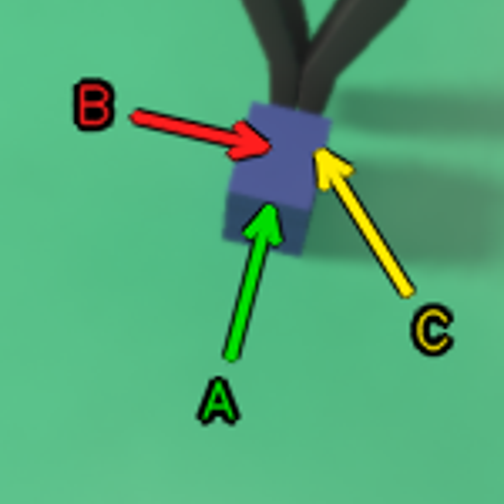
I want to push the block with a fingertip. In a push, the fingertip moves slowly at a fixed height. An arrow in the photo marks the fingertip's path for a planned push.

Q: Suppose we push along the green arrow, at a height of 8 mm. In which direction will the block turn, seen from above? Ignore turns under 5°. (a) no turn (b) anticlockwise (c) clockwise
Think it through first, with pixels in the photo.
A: The push goes from (230, 356) to (269, 210).
In the photo, it goes mostly up.
The center of mass is at (276, 180). Projected to the push's height, it's at (274, 189).
The push's line passes through the center of mass.
Pushing up, through the center of mass, slides it with almost no turn.
Answer: a
